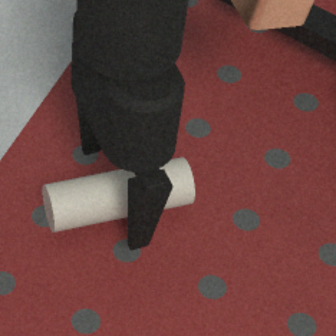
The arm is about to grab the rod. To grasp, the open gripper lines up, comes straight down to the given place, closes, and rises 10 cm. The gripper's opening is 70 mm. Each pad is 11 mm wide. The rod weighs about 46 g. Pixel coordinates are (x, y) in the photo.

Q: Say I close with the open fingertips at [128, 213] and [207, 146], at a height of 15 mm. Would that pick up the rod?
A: No.
